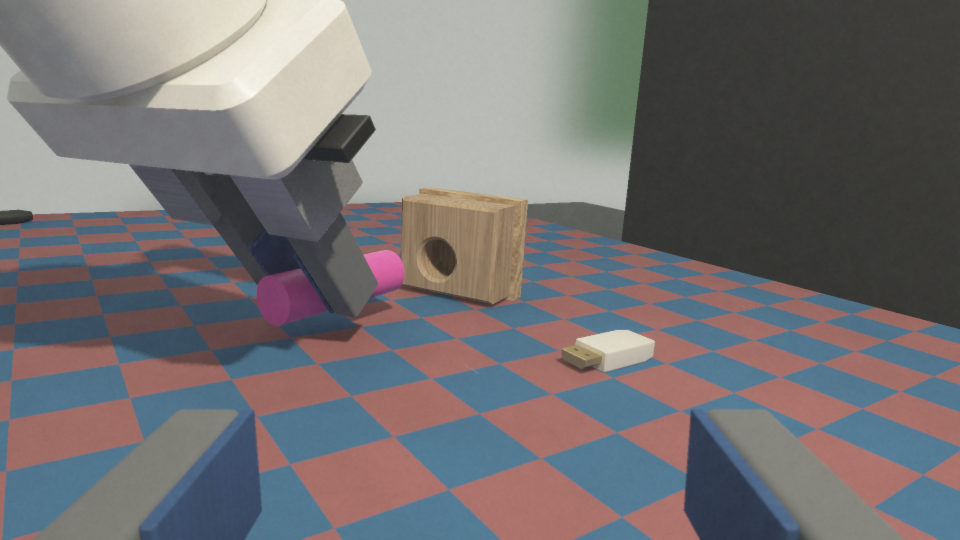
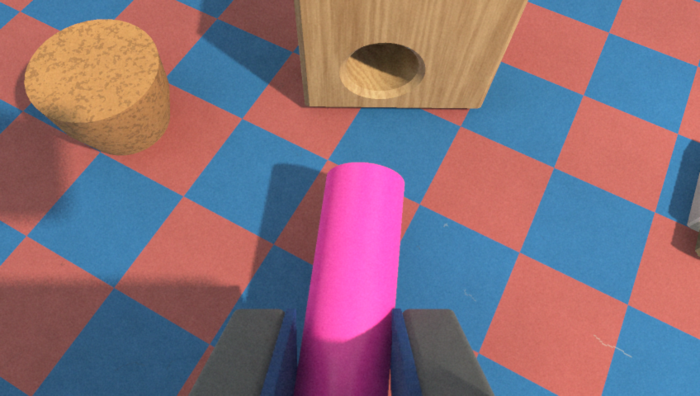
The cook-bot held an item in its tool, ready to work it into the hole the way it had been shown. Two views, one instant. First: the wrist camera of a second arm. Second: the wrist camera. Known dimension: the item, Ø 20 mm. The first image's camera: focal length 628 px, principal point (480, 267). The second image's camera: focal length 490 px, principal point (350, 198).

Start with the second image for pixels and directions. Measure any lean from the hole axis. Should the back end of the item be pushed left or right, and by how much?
Right, 7°
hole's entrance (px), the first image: (436, 259)
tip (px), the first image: (388, 270)
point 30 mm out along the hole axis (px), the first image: (403, 270)
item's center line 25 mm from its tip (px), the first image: (350, 280)
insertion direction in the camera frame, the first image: [0.46, -0.19, 0.87]
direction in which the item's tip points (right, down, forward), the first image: [0.55, -0.17, 0.81]
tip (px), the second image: (365, 181)
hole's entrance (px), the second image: (382, 73)
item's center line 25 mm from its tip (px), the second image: (354, 276)
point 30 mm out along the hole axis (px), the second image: (385, 164)
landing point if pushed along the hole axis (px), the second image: (363, 72)
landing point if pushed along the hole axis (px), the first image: (427, 257)
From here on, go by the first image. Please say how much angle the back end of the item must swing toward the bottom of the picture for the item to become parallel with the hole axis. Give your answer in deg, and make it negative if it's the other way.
2
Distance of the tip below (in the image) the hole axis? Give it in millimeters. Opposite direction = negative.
-2.3
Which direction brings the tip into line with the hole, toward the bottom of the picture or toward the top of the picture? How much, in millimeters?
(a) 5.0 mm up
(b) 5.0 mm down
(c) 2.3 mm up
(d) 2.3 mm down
d
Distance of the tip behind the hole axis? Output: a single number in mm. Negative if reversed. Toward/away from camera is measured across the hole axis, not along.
4.8
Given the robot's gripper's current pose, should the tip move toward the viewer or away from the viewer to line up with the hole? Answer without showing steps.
toward
